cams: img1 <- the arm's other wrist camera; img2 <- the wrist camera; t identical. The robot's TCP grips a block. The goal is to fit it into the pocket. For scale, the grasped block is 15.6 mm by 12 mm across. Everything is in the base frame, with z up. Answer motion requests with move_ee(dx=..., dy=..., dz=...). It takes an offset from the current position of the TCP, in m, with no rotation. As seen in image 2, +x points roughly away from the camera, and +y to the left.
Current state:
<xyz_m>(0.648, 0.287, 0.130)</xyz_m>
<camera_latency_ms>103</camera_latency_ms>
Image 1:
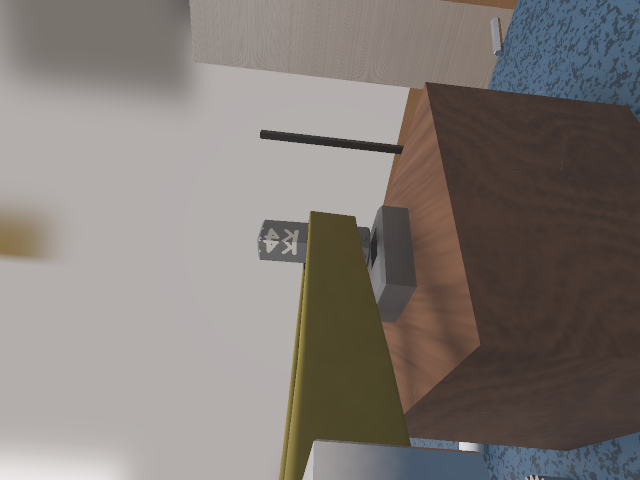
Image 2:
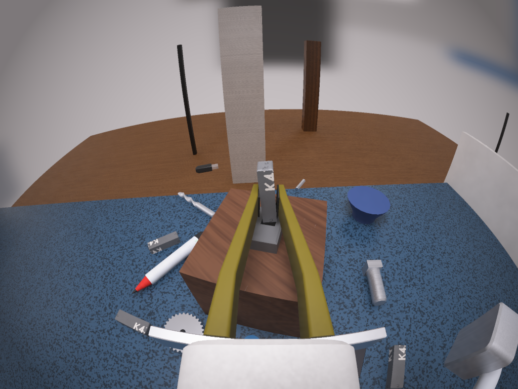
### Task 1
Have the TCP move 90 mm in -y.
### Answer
move_ee(dx=0.000, dy=-0.090, dz=0.000)

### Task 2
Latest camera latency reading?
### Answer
103 ms
